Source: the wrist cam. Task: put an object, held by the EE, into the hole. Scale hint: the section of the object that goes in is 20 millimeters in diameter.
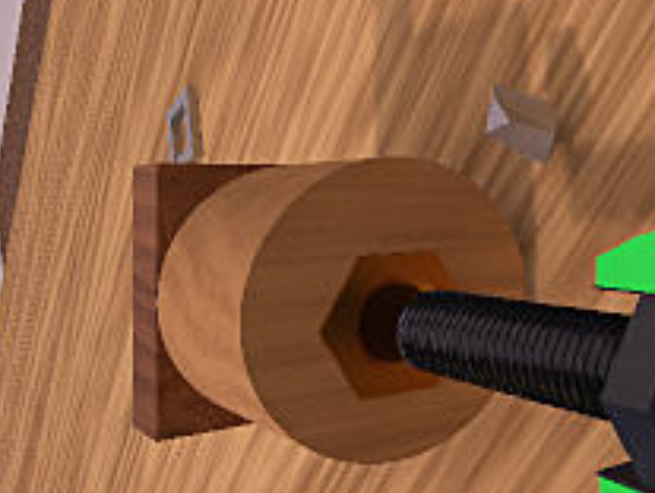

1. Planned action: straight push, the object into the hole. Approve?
Yes. It's lined up and straight, so guide it straight in.

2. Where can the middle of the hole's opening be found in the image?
(400, 323)

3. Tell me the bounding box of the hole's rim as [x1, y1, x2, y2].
[362, 283, 436, 364]

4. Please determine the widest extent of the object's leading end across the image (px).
78 px

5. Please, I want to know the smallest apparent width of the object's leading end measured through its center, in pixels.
66 px

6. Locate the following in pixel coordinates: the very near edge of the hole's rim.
(363, 315)

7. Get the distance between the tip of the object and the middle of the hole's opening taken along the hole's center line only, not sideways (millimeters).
16.4 mm

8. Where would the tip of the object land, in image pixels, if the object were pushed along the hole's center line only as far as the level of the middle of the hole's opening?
(400, 323)

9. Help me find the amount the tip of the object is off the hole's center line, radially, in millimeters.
0.1 mm
